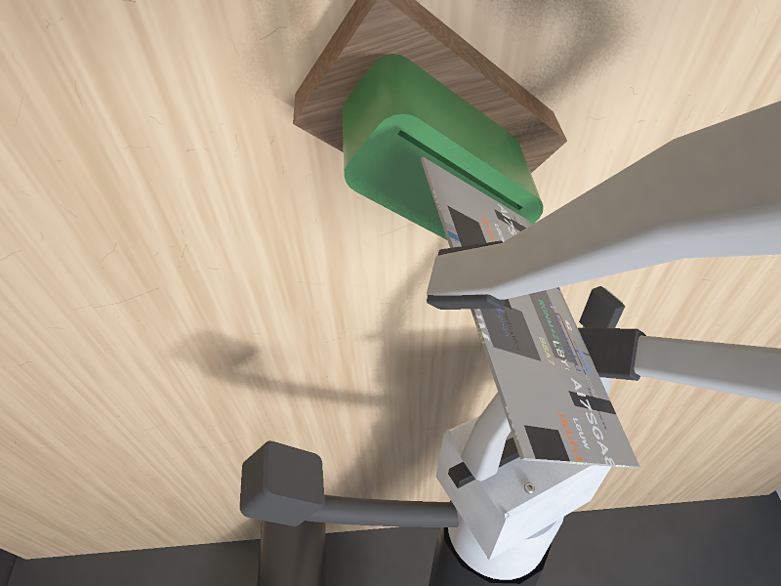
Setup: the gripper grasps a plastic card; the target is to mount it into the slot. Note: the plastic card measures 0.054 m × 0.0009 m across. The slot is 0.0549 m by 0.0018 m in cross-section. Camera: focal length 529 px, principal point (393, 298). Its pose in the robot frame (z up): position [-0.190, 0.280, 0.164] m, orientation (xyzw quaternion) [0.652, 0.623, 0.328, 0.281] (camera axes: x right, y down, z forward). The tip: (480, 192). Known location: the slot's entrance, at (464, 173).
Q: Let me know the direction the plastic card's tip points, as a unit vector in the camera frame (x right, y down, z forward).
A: [-0.20, -0.83, 0.53]

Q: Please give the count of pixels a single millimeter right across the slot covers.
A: 3.1

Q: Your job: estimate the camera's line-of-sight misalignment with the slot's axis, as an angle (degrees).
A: 40°

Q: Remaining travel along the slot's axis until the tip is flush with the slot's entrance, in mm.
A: 10.8 mm

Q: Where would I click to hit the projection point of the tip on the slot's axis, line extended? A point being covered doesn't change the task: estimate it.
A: (470, 195)

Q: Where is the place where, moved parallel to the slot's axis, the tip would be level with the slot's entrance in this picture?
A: (474, 171)

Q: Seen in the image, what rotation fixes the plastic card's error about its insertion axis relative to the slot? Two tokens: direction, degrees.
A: anticlockwise 4

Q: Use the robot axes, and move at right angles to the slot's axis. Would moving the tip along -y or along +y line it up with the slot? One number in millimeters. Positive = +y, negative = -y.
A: -3.0

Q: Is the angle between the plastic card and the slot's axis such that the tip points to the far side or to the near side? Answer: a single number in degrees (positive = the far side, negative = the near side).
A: -8

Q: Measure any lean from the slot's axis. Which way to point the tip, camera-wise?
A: Away from the camera.

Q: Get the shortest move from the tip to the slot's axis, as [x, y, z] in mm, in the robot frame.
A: [0.8, -3.0, 0.0]

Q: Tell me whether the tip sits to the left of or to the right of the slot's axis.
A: Right

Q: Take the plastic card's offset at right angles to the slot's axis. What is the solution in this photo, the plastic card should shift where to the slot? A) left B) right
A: A

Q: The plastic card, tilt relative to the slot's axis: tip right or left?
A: Left

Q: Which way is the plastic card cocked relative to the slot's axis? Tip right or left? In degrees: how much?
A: Left, 5°

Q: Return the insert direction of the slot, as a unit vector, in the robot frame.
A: [0.00, 0.00, -1.00]

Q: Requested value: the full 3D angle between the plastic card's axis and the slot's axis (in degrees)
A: 10°
